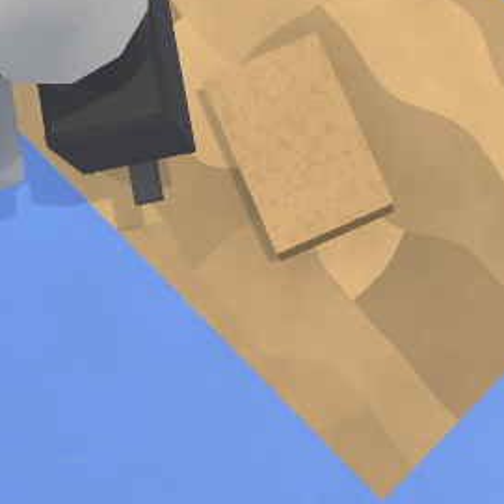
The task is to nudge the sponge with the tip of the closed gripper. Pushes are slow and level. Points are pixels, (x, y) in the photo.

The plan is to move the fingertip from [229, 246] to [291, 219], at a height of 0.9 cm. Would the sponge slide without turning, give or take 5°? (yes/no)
no
